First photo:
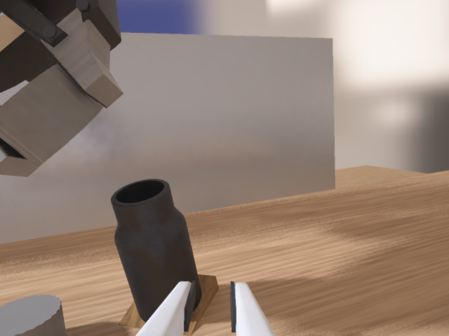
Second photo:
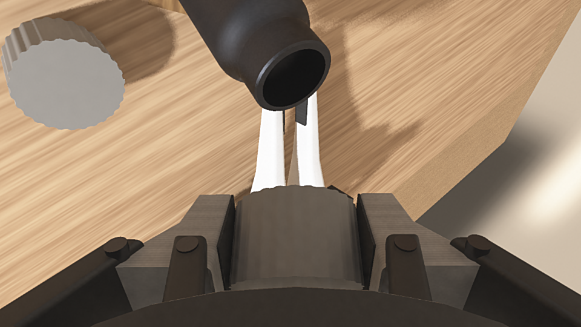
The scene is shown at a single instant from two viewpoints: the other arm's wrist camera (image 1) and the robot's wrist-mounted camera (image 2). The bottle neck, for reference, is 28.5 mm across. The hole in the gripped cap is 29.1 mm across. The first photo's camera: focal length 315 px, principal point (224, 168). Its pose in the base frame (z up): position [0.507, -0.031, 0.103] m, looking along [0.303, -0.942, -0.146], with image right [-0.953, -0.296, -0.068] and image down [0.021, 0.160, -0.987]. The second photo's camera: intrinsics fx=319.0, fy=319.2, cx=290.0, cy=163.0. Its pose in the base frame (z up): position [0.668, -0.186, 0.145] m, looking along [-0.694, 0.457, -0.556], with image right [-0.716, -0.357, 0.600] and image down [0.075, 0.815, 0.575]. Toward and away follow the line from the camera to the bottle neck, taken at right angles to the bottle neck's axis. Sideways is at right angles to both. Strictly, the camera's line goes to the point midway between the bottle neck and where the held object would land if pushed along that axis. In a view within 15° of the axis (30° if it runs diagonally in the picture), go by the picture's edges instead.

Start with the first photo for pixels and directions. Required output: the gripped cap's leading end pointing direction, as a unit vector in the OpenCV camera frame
[0.59, 0.68, 0.44]

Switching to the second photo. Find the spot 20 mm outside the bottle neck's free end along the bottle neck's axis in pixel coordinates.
(328, 124)

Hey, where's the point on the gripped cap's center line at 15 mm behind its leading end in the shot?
(296, 263)

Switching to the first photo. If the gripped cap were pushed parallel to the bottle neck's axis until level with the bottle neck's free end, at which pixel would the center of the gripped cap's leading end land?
(97, 212)

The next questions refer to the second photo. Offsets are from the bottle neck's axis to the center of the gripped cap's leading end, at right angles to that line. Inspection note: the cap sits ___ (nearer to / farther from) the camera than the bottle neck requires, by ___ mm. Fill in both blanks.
Farther from, 3.6 mm

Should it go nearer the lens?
Yes

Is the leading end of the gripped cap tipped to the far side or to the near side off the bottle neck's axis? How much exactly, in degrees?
11° to the far side

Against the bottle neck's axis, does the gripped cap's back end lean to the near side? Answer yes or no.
Yes

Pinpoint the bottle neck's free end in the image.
(294, 80)

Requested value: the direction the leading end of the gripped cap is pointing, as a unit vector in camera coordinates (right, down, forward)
[0.00, -0.87, 0.50]

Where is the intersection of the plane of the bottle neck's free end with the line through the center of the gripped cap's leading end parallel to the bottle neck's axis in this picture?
(243, 123)

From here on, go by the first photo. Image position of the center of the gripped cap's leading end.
(70, 135)

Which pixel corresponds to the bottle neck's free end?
(140, 191)

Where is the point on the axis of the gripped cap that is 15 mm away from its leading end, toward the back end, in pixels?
(38, 106)

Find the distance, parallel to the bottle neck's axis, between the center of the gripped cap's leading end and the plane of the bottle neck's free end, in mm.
35.6 mm

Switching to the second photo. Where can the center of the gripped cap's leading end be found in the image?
(295, 210)
